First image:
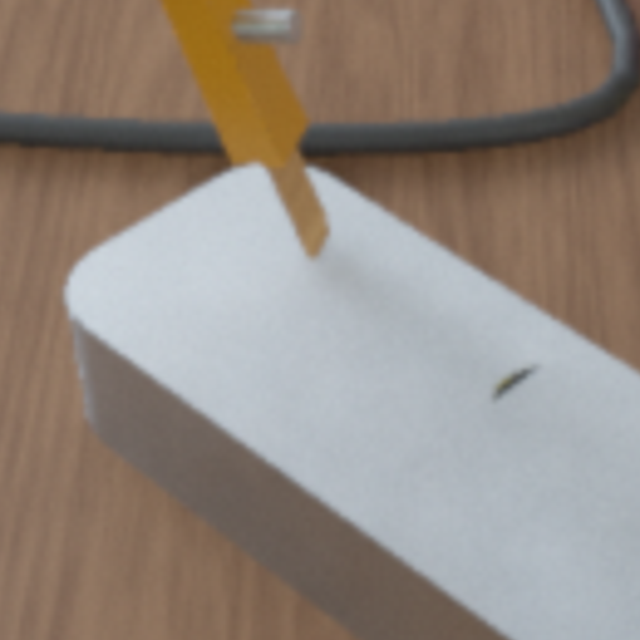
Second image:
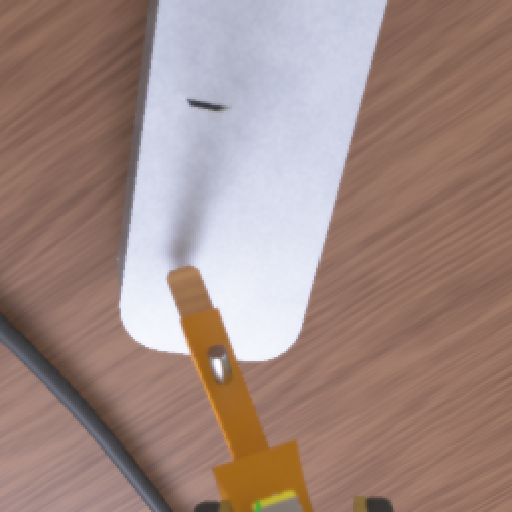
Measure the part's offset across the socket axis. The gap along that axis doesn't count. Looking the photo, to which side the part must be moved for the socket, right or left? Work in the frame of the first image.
Right
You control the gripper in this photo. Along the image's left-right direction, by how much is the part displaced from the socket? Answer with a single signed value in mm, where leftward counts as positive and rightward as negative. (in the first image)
+22 mm
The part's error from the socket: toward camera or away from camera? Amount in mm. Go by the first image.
Away from camera, 23 mm.
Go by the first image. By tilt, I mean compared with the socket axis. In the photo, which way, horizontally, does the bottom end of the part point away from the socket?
Right
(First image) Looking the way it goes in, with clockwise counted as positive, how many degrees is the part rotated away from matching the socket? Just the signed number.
-23
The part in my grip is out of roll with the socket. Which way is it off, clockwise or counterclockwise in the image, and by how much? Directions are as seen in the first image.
Counterclockwise, by 23°.
